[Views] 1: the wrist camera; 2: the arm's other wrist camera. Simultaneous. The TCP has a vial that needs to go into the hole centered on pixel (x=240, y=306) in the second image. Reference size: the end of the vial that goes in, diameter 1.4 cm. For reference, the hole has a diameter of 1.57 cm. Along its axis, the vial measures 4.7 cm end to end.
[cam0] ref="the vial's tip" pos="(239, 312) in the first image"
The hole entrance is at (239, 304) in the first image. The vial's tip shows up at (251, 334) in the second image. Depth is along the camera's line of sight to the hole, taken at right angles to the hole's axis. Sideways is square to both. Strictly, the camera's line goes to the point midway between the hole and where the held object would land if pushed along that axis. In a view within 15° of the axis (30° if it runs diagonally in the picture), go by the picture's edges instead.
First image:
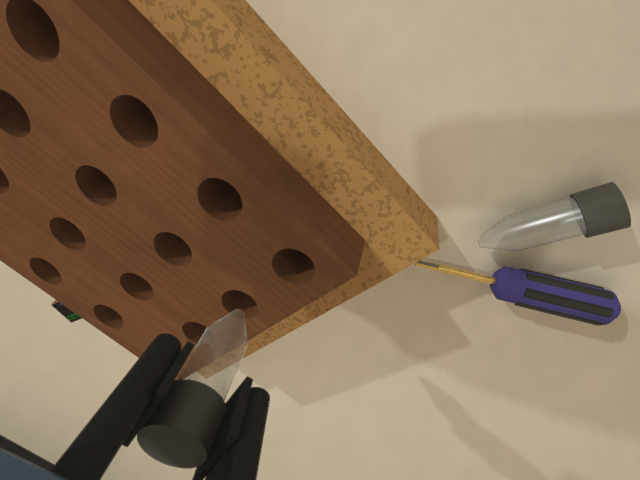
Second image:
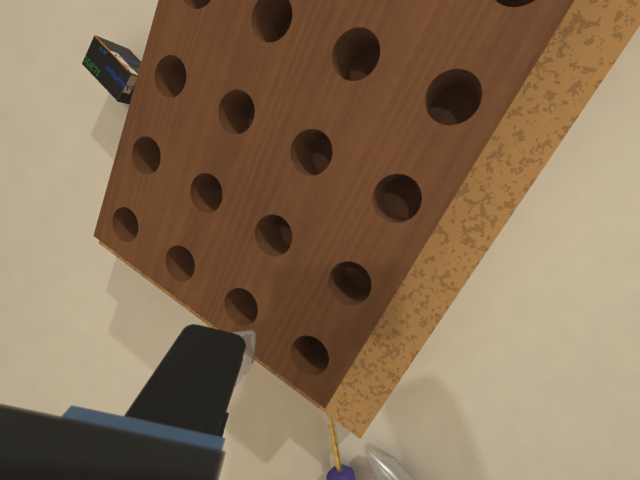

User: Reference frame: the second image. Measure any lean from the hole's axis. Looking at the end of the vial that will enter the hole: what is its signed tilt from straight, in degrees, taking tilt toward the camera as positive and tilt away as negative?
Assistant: -3°
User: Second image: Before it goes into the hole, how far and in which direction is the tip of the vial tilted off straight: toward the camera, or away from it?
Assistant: 3° away from the camera
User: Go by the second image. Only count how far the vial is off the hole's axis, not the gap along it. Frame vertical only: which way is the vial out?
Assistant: Toward the bottom
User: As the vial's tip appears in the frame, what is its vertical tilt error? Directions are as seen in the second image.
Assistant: Tip tilted up
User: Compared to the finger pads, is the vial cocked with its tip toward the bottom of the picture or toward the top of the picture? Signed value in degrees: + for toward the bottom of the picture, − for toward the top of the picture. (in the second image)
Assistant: -1
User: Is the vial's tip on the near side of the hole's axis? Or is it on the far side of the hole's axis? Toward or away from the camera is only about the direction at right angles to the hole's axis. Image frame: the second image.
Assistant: near side
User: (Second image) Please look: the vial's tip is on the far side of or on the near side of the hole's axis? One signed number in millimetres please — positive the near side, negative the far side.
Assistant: 9
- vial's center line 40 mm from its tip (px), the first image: (185, 419)
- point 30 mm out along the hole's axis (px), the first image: (202, 368)
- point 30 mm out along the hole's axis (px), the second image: (188, 336)
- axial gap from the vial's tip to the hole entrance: 14 mm
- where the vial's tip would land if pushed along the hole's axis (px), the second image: (270, 320)
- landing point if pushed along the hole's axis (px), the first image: (254, 286)
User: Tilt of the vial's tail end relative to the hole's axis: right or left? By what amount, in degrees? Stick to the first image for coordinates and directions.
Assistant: right, 2°
